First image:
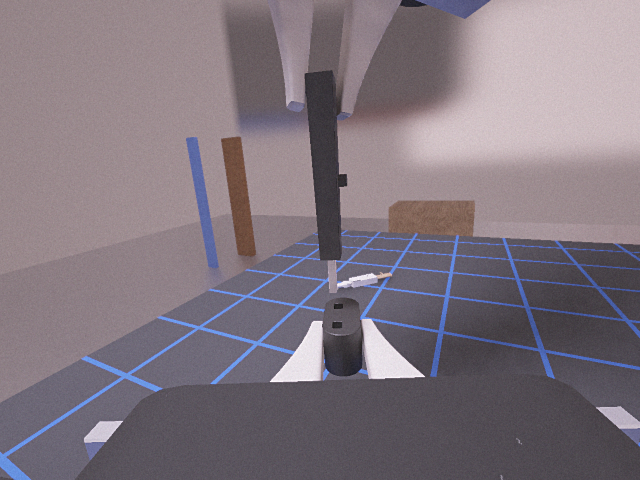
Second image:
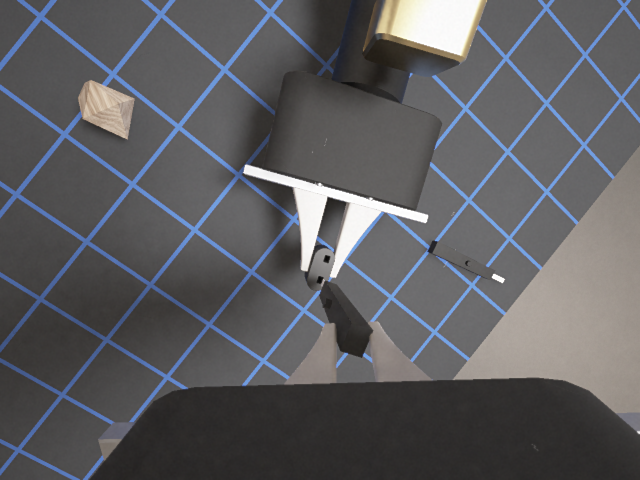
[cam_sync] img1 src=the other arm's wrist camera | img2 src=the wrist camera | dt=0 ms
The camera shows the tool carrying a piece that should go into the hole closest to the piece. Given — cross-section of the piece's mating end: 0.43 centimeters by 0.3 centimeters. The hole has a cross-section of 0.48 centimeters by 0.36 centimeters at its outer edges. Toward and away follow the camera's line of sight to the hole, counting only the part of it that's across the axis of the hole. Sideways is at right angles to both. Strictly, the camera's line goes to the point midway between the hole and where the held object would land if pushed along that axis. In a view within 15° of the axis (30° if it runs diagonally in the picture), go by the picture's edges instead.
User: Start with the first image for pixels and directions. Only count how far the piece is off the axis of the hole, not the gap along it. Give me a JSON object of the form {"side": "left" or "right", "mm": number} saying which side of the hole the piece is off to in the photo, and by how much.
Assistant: {"side": "left", "mm": 1.7}

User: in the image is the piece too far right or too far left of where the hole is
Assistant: too far left

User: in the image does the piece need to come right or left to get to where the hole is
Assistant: right
